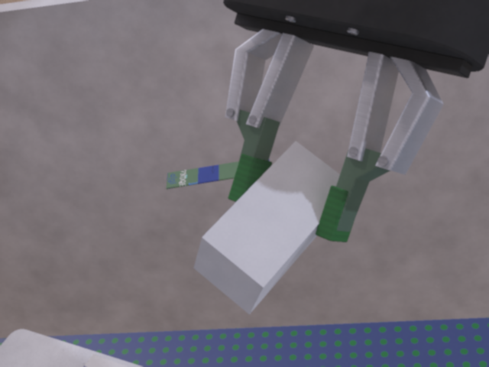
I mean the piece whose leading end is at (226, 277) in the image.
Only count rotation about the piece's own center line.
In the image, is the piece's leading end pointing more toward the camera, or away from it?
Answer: toward
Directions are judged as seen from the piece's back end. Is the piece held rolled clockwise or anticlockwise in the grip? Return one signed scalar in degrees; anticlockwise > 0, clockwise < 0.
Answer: +29
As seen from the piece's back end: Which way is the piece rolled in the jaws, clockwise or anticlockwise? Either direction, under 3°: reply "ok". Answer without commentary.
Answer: anticlockwise
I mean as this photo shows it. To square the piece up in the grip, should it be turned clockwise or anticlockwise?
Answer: anticlockwise
